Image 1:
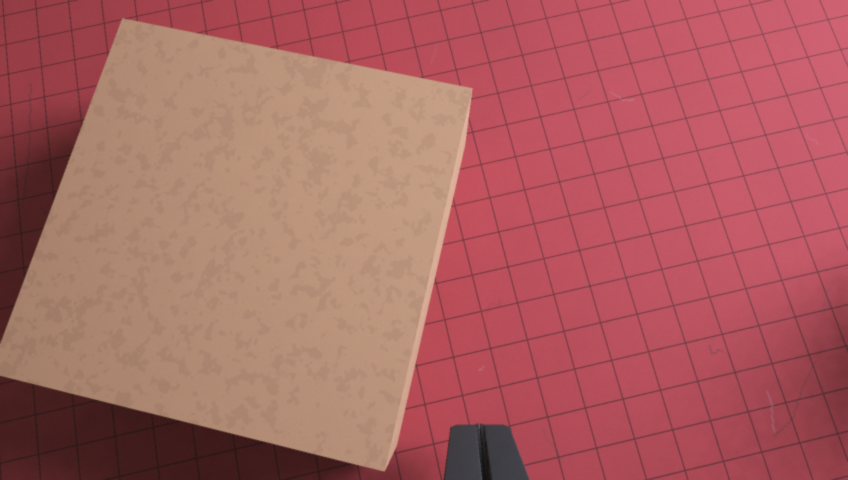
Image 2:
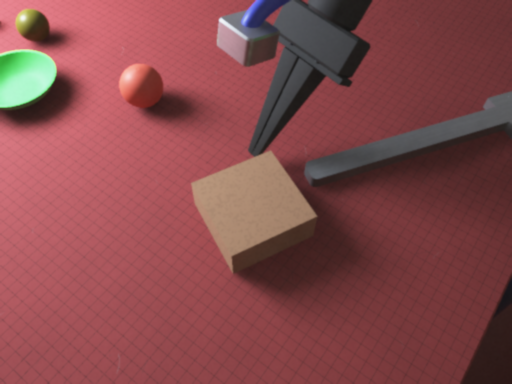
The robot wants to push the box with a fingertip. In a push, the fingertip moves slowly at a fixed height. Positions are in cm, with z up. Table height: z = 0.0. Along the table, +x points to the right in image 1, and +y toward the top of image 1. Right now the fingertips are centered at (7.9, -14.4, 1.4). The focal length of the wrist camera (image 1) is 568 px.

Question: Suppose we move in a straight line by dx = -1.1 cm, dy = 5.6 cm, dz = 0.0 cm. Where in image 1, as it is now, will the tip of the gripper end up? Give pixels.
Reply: (434, 206)

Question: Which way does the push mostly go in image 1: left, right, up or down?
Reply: up

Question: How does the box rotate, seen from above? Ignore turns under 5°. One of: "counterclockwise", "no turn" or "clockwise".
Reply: counterclockwise

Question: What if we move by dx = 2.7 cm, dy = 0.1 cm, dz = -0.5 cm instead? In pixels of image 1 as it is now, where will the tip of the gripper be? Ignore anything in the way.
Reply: (587, 422)

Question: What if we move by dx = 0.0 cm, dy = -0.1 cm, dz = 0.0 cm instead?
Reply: (479, 434)
